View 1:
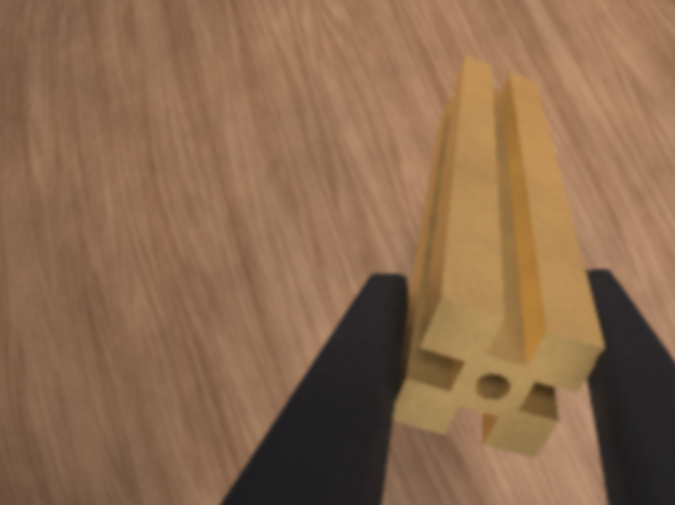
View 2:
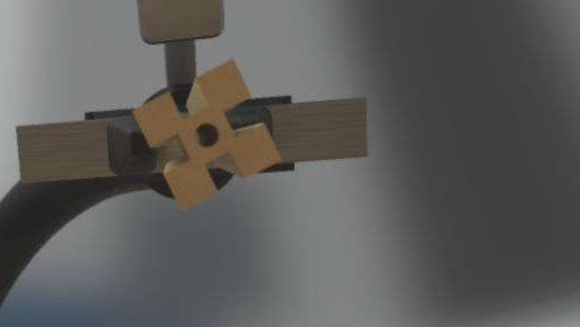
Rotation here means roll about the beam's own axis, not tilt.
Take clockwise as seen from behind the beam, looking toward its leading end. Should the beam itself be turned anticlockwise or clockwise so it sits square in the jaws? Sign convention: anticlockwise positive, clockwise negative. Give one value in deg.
22
